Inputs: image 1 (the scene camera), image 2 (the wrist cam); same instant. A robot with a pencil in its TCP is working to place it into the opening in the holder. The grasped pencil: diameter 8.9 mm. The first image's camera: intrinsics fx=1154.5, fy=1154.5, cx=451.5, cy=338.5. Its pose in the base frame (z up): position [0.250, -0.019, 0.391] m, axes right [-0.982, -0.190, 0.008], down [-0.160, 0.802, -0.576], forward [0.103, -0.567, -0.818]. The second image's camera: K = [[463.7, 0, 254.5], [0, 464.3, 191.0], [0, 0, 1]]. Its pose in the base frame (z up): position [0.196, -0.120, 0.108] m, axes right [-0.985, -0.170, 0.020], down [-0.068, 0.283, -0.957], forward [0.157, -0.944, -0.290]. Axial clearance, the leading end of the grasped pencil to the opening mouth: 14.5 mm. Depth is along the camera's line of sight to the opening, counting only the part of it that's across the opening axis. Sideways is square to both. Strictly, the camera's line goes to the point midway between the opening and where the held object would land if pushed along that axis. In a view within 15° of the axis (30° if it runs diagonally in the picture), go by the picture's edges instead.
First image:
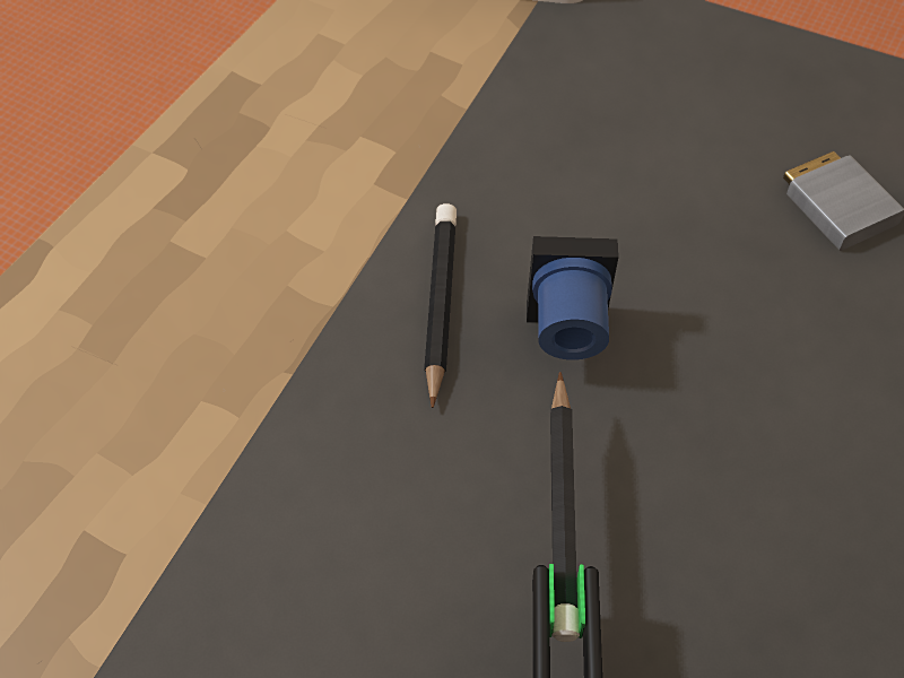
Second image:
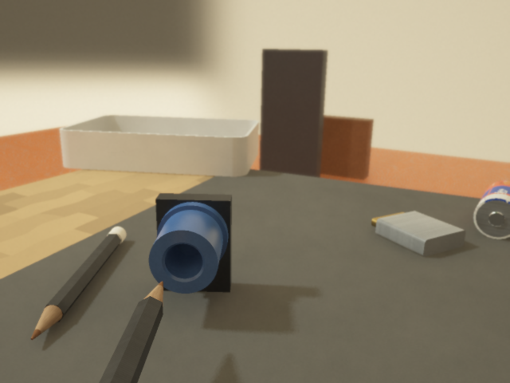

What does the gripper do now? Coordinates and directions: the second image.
Move the pencil 4.6 mm right and 3.0 mm towards the camera. Then guide it straight in.
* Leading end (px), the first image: [560, 372]
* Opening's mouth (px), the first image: [573, 340]
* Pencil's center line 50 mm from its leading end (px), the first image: [562, 490]
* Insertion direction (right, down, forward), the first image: [0.04, -0.82, 0.58]
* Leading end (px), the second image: [162, 282]
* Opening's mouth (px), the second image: [183, 262]
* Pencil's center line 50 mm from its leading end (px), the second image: [121, 375]
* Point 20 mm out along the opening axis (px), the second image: [174, 287]
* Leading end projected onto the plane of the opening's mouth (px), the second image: [169, 264]
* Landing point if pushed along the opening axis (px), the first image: [559, 341]
